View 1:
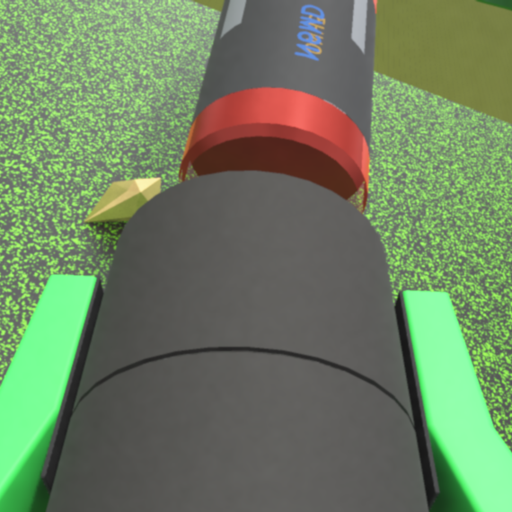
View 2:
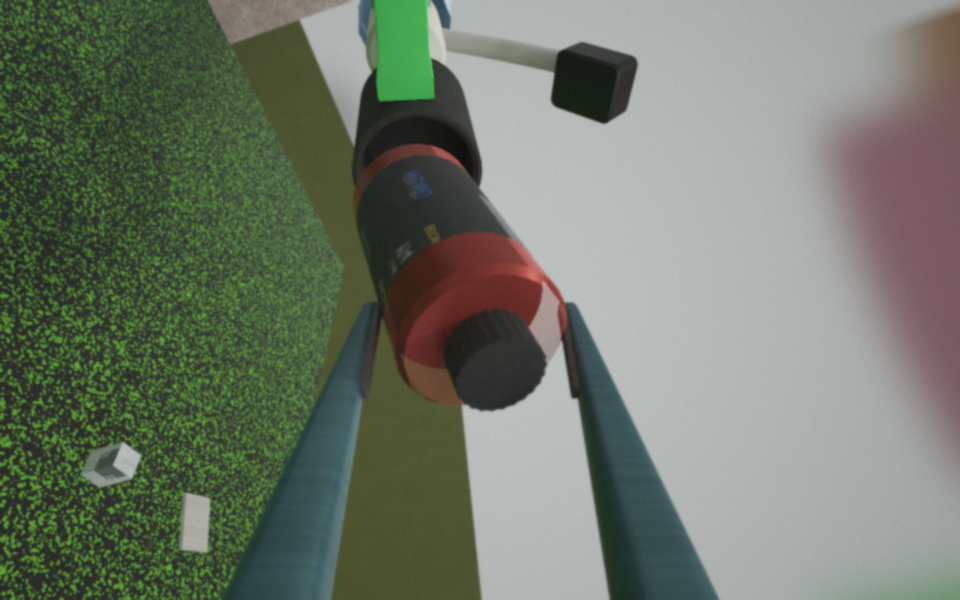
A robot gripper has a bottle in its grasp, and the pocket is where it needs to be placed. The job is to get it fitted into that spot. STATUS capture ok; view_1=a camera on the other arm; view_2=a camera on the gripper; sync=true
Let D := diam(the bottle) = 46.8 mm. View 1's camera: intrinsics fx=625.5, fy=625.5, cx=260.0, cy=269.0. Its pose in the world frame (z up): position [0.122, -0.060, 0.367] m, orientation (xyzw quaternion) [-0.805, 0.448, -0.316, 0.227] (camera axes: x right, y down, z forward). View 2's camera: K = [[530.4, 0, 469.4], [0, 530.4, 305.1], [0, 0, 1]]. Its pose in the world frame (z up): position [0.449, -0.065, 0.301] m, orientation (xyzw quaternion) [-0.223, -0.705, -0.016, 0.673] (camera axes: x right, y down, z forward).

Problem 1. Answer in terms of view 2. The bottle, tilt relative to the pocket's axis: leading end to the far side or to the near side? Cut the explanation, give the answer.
Far side

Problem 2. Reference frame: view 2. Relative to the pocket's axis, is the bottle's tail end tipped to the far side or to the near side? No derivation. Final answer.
Near side

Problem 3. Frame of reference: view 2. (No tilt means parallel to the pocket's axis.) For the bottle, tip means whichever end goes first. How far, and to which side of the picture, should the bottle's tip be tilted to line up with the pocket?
11° to the right

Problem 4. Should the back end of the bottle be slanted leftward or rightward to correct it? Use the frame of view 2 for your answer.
It should be slanted leftward.

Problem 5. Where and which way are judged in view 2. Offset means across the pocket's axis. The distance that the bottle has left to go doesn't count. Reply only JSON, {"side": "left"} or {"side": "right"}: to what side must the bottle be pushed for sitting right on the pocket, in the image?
{"side": "right"}

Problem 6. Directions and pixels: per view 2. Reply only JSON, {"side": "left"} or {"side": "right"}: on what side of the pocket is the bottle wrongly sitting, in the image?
{"side": "left"}

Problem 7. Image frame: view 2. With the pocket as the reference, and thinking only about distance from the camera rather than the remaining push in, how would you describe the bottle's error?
Closer to the camera than the target

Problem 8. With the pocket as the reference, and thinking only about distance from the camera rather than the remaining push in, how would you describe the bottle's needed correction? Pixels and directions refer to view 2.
Further from the camera
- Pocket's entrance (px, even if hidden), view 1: (250, 279)
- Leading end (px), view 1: (270, 199)
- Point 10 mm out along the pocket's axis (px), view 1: (251, 246)
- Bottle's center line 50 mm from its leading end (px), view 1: (291, 66)
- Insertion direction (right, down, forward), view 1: [-0.02, 0.72, -0.70]
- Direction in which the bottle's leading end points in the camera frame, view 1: [-0.13, 0.83, -0.54]
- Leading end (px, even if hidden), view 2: (413, 202)
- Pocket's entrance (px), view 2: (418, 174)
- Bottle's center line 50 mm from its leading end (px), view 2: (446, 268)
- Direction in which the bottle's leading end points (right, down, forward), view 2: [-0.29, -0.56, 0.77]
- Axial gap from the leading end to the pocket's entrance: 30 mm
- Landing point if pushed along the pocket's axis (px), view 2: (411, 165)
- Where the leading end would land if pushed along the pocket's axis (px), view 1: (269, 289)
